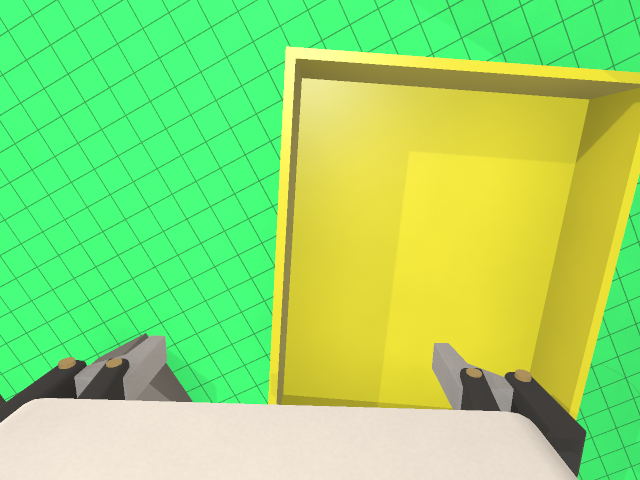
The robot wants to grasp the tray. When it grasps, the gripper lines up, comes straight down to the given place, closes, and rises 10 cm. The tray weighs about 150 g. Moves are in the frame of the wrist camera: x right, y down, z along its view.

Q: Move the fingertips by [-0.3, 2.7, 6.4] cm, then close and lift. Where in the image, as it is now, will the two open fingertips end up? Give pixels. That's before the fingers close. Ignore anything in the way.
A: [209, 363] and [391, 368]

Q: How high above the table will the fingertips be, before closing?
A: 0.8 cm

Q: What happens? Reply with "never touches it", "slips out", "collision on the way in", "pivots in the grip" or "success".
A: success

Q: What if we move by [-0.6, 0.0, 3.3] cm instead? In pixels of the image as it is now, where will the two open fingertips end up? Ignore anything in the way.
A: [182, 328] and [398, 333]

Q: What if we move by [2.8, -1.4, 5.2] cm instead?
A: [260, 292] and [455, 296]

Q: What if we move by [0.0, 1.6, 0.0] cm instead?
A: [165, 390] and [432, 398]
